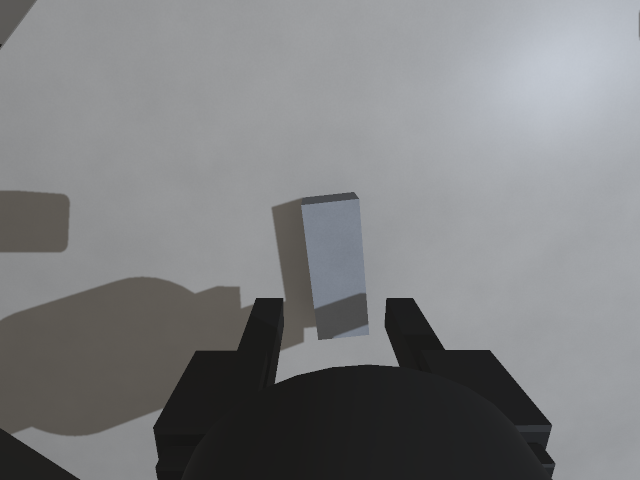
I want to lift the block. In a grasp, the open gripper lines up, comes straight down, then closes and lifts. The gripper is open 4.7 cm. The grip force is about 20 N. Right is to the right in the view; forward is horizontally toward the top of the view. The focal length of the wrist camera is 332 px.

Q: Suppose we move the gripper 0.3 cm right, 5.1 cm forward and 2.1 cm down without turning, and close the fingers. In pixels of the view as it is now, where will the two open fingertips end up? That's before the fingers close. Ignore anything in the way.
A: [289, 195] and [387, 195]

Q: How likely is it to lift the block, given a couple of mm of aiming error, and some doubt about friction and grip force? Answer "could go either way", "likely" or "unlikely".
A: likely

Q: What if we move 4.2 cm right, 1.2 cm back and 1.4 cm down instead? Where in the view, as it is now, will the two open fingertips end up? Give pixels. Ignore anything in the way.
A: [368, 317] and [458, 317]

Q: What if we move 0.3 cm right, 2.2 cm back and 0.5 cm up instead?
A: [290, 358] and [389, 358]

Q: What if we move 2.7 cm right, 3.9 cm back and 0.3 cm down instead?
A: [340, 376] and [432, 376]

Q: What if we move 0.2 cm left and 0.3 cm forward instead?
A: [278, 304] and [380, 304]
